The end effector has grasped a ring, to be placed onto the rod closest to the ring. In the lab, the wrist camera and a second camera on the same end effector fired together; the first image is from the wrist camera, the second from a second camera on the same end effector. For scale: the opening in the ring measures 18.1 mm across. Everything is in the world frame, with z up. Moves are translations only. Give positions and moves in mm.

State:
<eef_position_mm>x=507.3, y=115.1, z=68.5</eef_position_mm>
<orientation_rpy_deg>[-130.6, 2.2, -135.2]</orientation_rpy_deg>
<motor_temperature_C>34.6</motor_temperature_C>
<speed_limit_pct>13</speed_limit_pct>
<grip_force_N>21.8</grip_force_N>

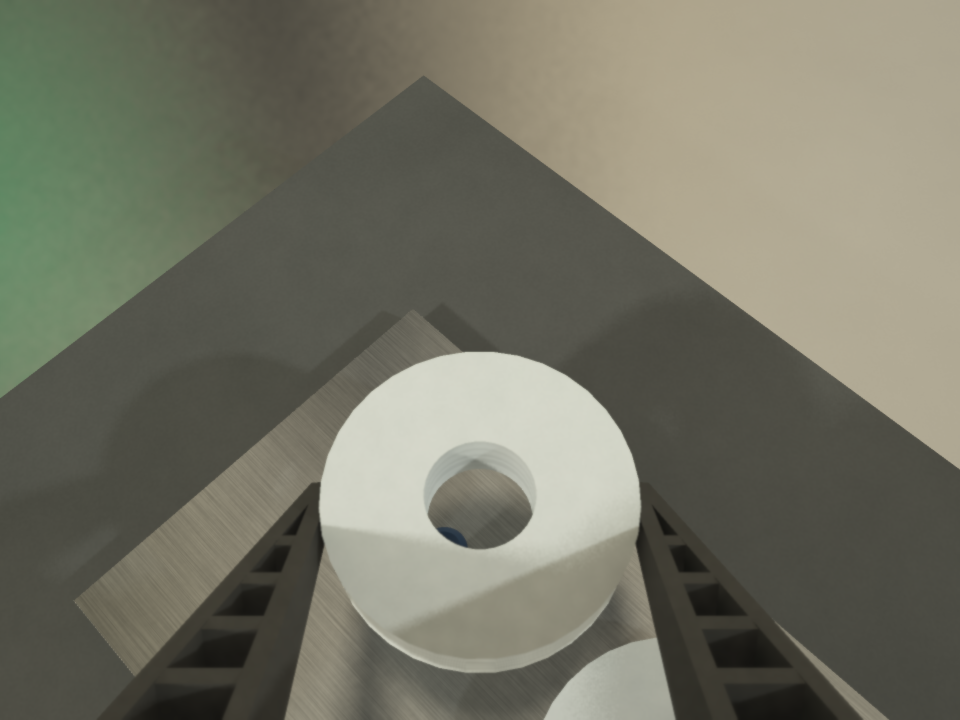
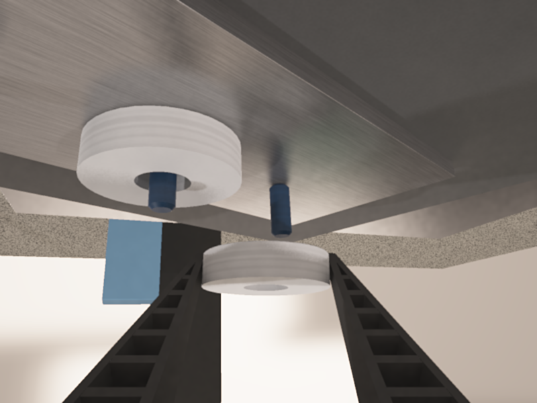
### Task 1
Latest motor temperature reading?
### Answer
34.6 C
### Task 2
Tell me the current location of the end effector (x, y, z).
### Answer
x=507.3, y=115.1, z=68.5
